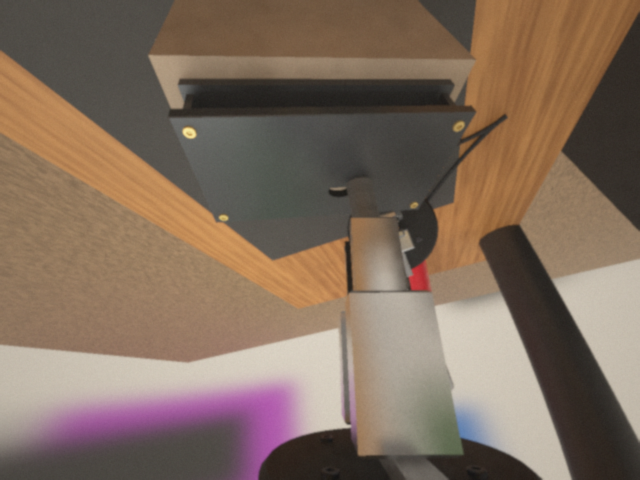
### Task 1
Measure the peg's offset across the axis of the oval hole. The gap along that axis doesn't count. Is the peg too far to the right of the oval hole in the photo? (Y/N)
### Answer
Y
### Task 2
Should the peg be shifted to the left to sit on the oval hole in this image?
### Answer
Yes
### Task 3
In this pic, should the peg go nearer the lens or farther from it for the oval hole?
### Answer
Farther
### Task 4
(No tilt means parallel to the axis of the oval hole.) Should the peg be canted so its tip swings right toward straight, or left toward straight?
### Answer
Left
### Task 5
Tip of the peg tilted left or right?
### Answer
Right
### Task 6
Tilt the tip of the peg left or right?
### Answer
Left
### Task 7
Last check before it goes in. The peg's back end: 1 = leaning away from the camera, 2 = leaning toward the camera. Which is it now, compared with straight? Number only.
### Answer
1
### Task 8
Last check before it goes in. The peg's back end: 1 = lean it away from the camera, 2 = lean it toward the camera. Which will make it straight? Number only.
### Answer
2
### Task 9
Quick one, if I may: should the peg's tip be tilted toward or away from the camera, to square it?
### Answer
Away
